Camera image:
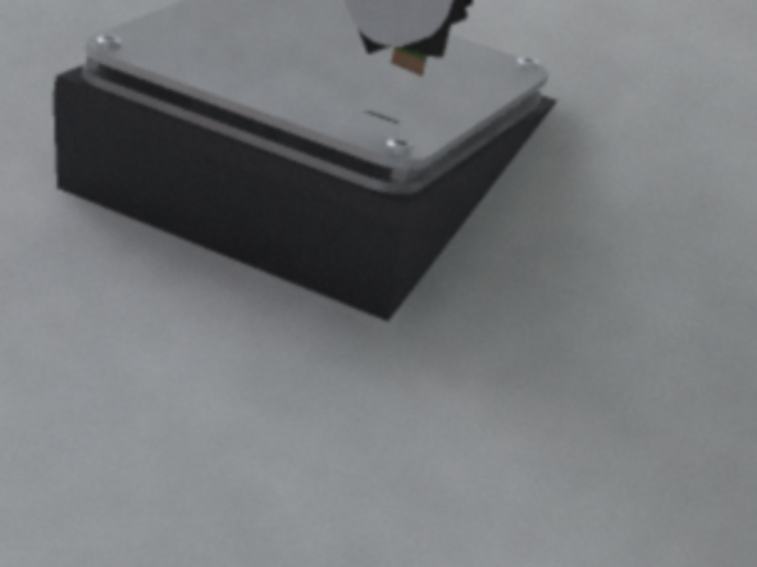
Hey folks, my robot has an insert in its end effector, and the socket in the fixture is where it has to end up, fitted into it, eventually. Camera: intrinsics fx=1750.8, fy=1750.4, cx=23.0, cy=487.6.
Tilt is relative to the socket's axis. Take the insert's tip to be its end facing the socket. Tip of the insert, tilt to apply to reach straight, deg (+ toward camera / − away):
6.1°

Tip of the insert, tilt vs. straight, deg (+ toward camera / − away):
-6.1°

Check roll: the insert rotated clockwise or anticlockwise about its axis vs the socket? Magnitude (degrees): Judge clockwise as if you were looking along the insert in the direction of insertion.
Unclear from this view: somewhere between 36.0° clockwise and 6.0° clockwise. I'd look again from closer, or from another side.
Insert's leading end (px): [408, 69]
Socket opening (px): [382, 117]
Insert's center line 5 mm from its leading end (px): [413, 45]
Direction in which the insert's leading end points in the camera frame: [-0.07, 0.78, 0.62]
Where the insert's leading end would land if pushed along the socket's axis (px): [394, 121]
